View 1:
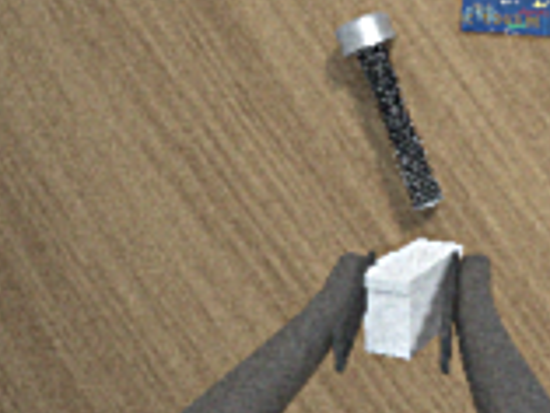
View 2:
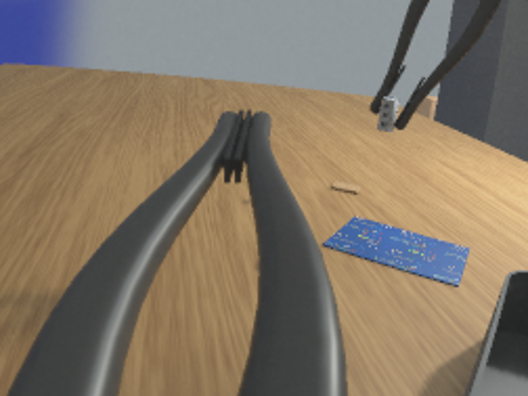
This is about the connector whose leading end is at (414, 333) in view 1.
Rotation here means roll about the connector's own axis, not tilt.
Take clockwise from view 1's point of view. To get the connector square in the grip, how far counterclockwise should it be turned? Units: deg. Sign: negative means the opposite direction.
21
